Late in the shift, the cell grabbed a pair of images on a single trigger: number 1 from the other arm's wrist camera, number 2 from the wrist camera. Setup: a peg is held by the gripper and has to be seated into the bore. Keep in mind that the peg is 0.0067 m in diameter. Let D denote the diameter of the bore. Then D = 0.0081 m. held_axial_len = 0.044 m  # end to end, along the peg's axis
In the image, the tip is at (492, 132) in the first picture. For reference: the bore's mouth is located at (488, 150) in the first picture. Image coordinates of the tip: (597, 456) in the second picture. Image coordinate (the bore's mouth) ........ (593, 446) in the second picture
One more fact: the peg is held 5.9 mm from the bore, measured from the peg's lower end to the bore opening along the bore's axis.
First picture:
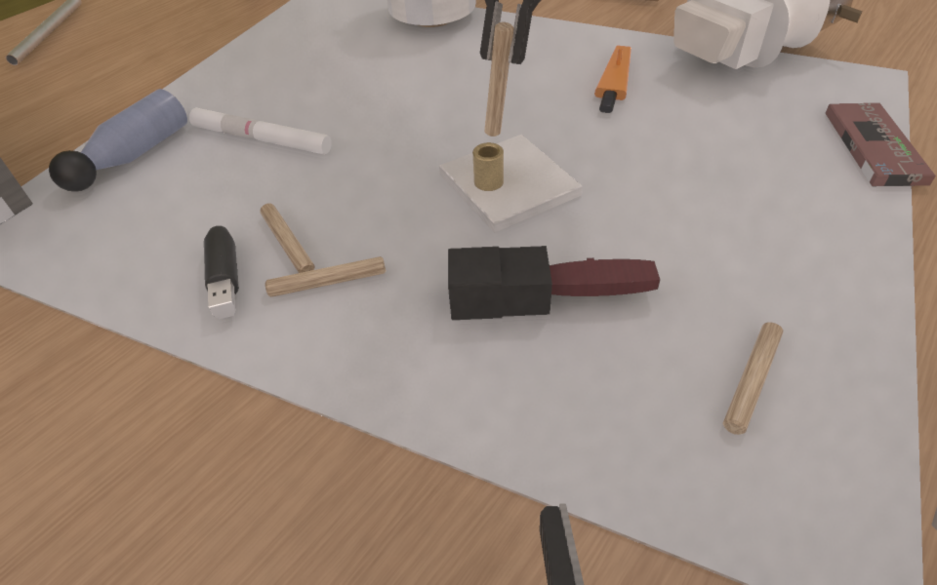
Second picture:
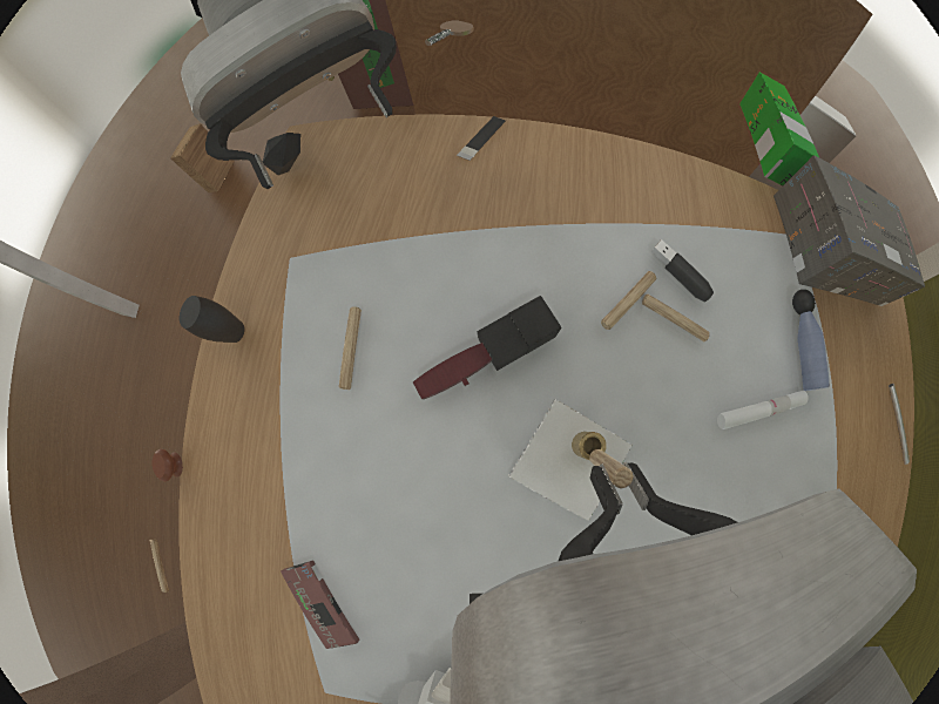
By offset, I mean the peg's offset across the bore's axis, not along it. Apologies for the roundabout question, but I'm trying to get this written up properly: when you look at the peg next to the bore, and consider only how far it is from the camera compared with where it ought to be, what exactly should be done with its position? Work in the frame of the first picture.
Move it closer to the camera
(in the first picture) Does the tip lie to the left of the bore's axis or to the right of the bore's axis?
Right
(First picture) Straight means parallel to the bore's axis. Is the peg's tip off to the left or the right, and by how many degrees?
The left, 7°
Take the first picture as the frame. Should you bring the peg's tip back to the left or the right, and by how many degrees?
The right, 7°
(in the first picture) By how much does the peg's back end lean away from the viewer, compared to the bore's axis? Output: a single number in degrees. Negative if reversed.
0
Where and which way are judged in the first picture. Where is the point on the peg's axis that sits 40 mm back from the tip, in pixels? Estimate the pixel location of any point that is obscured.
(503, 36)
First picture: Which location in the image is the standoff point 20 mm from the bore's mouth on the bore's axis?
(486, 107)
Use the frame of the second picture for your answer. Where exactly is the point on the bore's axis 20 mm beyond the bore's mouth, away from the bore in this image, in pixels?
(607, 449)
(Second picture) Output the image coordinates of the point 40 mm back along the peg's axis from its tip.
(620, 475)
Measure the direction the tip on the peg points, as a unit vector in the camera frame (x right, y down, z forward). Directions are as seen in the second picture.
[0.17, 0.14, 0.97]
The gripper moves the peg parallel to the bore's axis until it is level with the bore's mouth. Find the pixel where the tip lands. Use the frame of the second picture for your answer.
(593, 455)
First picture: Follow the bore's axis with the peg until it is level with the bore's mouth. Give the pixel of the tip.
(492, 145)
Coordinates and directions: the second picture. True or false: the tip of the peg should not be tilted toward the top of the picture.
True
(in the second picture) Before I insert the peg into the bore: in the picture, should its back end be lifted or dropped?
Lifted
